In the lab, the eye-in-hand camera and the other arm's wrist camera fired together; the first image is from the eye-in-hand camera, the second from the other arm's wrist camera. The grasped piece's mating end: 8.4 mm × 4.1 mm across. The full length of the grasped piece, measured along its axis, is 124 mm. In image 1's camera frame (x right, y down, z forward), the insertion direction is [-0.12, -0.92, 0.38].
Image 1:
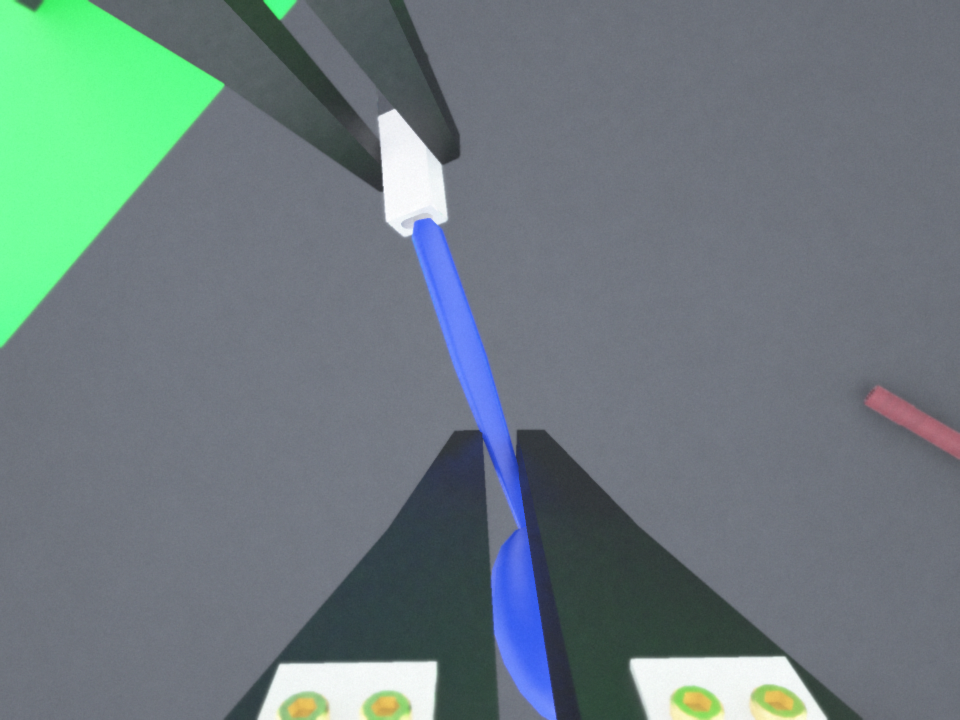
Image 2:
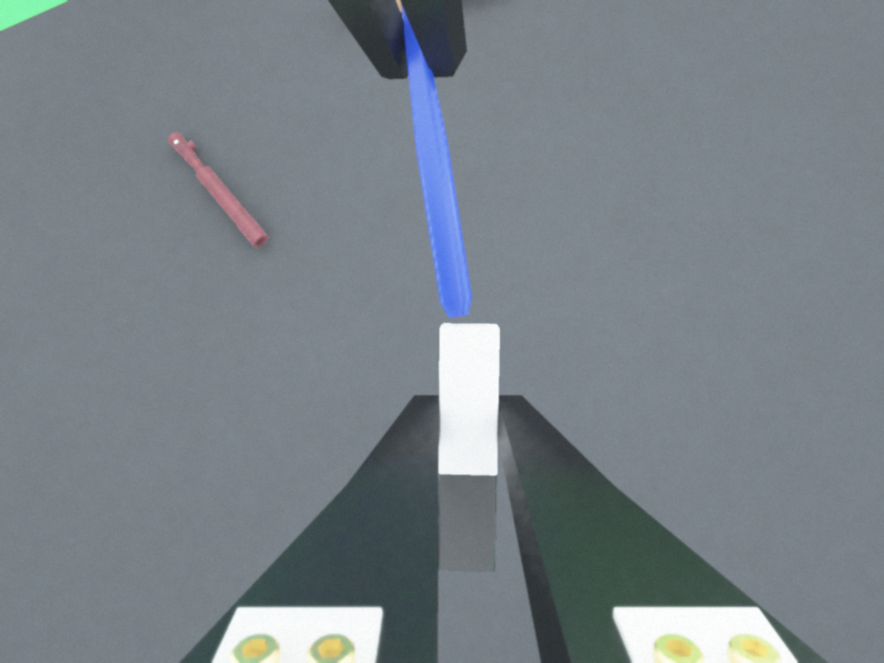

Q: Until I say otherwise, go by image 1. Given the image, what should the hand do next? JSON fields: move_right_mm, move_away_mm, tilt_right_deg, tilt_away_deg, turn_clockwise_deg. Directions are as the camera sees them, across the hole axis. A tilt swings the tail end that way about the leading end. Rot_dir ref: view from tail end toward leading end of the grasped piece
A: {"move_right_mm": -1.5, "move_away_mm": 3.2, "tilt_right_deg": -11, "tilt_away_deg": -1, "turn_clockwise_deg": -31}
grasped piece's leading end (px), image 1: (422, 221)
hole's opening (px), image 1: (417, 221)
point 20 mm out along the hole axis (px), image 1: (423, 285)
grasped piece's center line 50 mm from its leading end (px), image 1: (480, 391)
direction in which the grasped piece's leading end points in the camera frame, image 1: [-0.31, -0.89, 0.34]
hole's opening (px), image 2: (469, 325)
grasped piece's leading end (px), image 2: (458, 316)
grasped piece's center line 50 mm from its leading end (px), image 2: (426, 113)
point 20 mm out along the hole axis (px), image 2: (470, 243)
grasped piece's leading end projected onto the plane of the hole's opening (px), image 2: (458, 326)
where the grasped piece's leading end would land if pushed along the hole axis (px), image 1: (422, 213)
